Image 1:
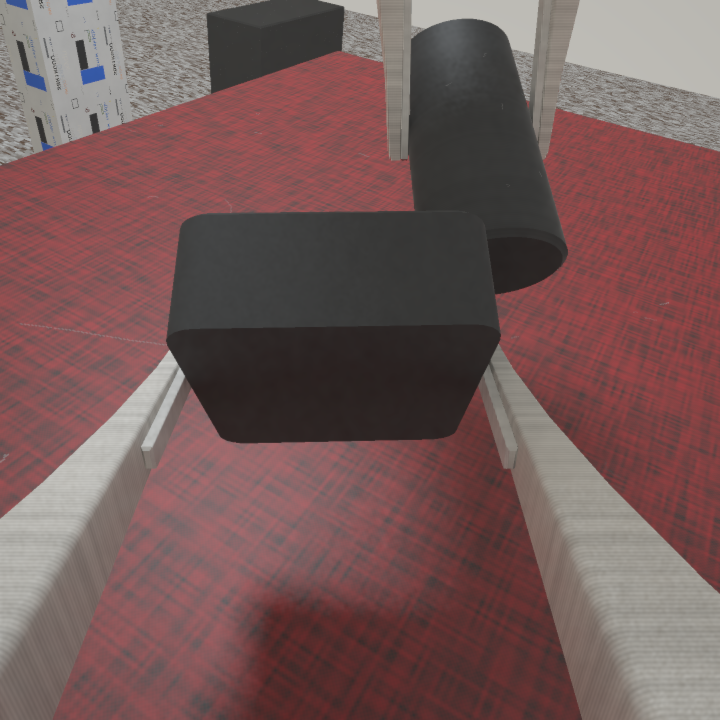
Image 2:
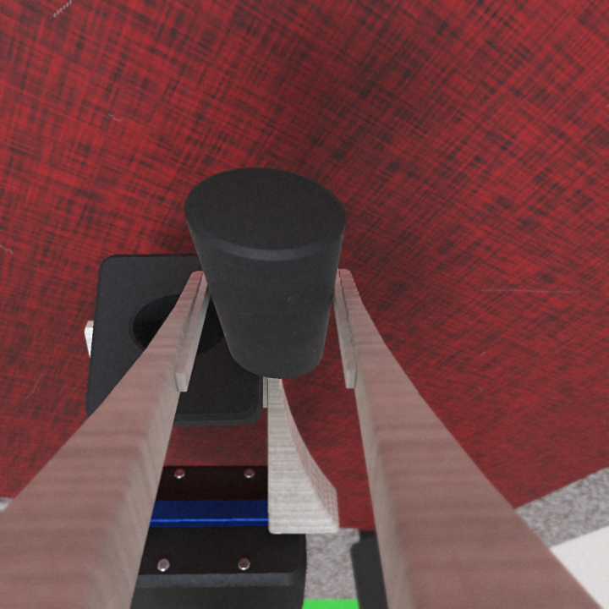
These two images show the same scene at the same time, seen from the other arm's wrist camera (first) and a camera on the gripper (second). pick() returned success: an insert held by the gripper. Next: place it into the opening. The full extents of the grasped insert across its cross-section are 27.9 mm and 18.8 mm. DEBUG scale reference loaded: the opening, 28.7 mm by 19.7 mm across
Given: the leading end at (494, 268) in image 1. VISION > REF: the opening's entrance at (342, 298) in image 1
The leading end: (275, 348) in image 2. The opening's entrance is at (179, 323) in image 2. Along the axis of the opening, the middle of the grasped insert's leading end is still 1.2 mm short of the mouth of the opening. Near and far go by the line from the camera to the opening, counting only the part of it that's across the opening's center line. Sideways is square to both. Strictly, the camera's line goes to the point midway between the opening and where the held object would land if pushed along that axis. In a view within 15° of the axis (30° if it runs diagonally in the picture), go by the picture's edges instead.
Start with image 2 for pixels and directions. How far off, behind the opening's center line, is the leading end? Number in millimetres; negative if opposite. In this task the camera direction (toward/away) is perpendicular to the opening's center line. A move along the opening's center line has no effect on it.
-20.7
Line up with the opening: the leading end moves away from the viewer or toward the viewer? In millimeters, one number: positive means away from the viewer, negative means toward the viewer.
20.7
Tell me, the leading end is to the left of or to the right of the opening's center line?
right
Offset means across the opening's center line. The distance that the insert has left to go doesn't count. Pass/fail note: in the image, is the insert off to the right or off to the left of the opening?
Off to the right
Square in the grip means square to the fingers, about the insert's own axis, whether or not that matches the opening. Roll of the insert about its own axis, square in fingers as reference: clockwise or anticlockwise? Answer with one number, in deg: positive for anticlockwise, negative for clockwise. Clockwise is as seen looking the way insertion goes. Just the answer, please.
-9
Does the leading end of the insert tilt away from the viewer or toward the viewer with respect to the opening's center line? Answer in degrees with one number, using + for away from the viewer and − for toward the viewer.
-6
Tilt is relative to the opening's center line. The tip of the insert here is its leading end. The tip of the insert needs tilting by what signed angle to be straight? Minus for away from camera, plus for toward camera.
-6°
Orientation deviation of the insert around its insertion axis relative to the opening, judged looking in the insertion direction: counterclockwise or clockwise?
clockwise
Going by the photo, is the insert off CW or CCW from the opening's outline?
It's off 9° CW.
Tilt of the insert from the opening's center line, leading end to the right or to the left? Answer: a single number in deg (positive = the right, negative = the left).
-3
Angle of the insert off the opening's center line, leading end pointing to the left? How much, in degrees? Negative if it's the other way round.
3
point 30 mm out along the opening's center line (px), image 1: (340, 183)
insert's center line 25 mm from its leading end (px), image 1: (477, 179)
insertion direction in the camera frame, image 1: [0.03, 0.90, -0.44]
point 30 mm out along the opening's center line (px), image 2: (153, 292)
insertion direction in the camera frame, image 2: [-0.02, 0.30, 0.96]
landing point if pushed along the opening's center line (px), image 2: (276, 349)
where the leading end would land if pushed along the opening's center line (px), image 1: (494, 273)
